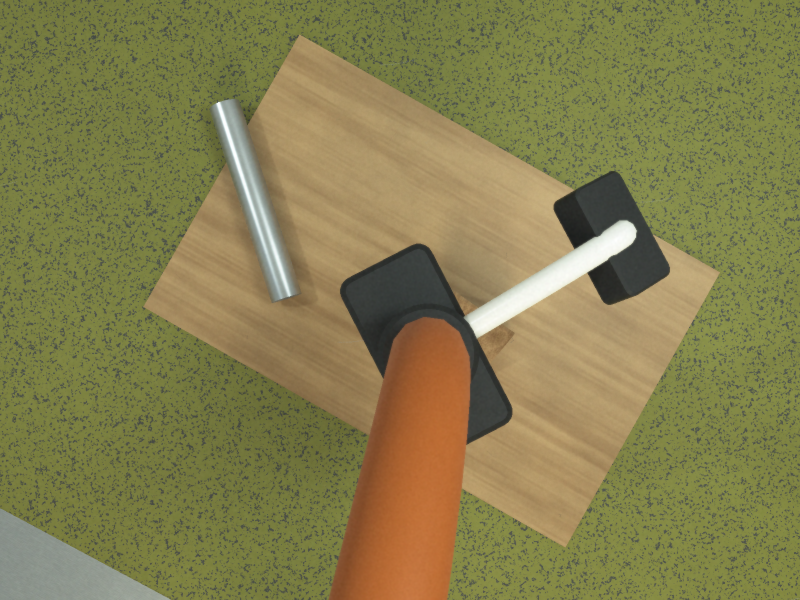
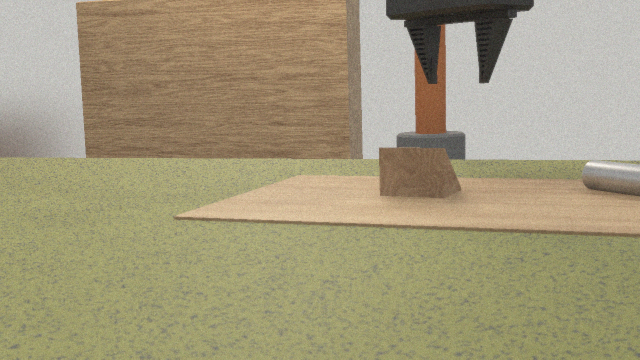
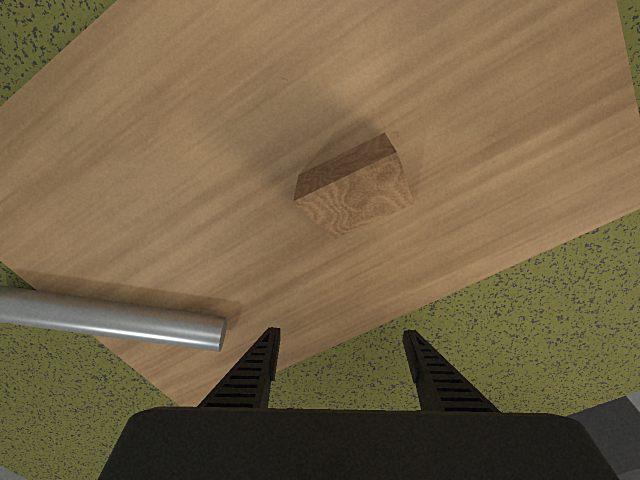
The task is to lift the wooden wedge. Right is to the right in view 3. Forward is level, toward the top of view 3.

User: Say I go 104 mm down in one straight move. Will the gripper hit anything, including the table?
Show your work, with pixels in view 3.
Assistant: Path of the gripper's tip: (341, 333) to (334, 224)
Height above the table: 88 mm to -16 mm
After 89 mm, a finger hits the table at (294, 230).
Answer: Yes.
